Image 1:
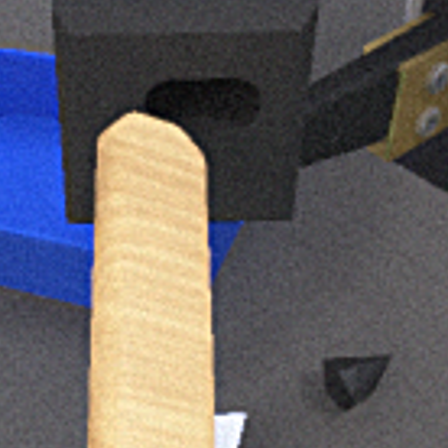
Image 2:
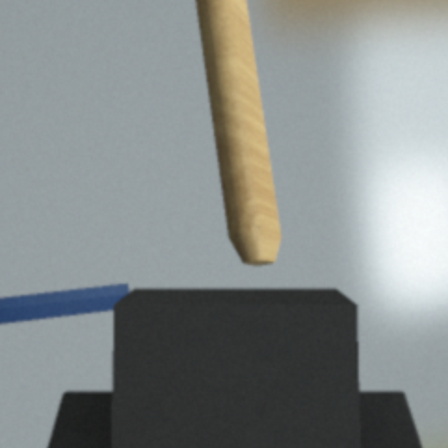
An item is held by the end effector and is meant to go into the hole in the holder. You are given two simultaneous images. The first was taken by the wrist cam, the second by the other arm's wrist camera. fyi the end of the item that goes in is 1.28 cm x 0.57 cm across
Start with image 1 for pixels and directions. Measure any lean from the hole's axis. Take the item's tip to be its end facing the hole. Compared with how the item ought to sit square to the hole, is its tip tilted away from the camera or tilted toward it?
Toward it

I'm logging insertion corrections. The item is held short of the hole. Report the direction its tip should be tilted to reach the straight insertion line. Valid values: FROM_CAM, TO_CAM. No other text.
FROM_CAM

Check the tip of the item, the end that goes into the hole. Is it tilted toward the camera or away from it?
Toward the camera

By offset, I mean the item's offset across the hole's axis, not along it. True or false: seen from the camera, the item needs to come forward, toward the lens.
False

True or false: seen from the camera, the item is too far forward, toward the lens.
True

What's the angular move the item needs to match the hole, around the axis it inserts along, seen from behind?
24.0 degrees counterclockwise

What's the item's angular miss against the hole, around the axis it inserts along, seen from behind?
24.0 degrees clockwise

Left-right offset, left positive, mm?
6 mm

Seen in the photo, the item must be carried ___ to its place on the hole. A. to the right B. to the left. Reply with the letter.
A

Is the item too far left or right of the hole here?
left
